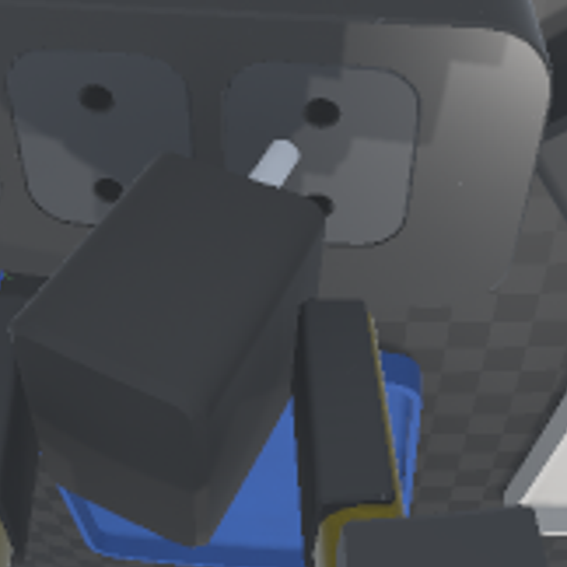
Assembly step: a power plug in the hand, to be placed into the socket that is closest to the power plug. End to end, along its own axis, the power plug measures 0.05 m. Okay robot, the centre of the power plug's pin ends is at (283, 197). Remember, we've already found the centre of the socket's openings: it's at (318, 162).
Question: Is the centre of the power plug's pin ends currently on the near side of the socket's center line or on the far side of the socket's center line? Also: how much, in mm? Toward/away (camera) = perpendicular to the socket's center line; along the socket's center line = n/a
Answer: 3.1 mm to the far side

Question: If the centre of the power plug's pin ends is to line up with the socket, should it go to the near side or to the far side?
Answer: near side

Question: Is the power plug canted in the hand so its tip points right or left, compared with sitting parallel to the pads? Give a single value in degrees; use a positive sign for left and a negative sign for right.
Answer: -27

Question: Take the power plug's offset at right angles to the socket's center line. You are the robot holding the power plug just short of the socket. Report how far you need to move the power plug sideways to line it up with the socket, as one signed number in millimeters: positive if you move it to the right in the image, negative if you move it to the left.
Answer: +4.9 mm

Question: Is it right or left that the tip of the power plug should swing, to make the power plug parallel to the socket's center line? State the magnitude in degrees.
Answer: 19° left

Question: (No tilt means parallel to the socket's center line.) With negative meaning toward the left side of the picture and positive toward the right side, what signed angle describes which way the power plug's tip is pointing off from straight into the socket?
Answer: +19°

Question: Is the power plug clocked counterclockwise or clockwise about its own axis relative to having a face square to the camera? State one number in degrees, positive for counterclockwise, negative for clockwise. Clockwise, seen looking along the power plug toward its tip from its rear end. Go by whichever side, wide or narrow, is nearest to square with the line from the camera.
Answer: 21

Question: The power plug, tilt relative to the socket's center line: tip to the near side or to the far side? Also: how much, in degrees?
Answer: 0°
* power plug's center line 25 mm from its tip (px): (207, 311)
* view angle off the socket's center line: 41°
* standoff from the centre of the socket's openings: 5.4 mm
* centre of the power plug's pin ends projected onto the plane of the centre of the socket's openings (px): (285, 174)
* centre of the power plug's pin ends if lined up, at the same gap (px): (317, 185)
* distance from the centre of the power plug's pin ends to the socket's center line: 5.8 mm
